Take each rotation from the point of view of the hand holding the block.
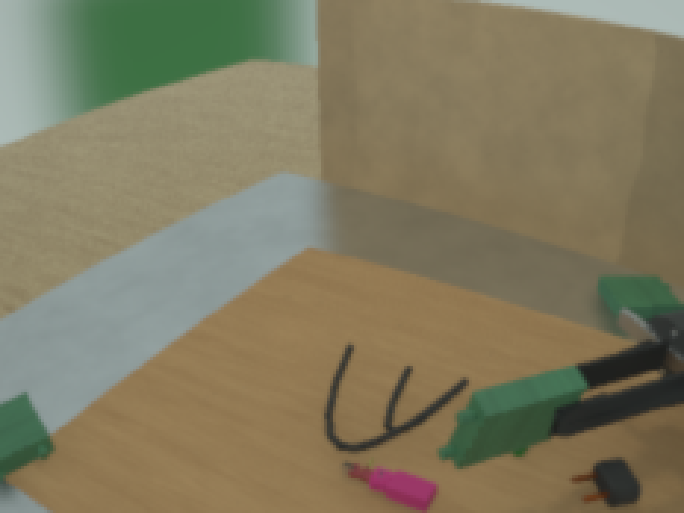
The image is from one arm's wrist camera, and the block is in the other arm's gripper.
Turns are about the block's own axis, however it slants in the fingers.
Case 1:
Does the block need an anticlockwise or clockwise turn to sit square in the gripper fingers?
clockwise
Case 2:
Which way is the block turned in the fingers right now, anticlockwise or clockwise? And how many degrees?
19.5° anticlockwise
